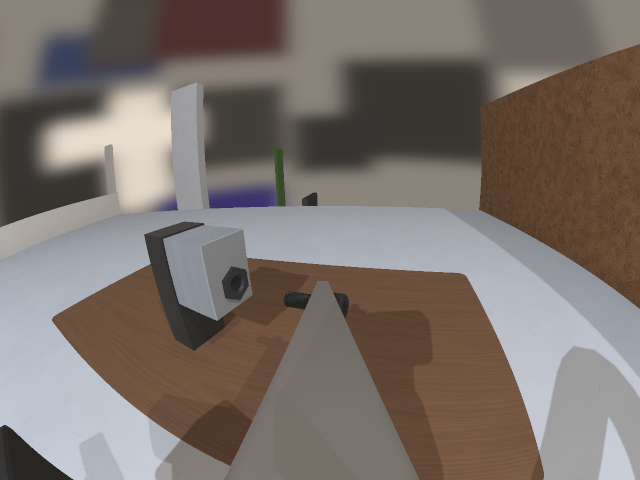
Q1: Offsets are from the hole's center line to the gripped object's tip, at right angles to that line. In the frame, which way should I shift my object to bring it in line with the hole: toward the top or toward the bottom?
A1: top
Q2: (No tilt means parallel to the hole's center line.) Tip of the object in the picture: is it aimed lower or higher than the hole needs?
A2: lower
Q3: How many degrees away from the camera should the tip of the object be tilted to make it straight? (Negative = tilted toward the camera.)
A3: -2.9°
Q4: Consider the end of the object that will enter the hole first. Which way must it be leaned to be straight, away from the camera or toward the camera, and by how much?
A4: Toward the camera, 2.9°
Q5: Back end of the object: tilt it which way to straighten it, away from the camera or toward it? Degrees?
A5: Away from the camera, 2.9°
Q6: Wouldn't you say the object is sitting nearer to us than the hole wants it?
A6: Yes
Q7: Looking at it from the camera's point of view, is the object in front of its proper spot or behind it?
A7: front
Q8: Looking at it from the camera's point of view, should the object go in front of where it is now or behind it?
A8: behind
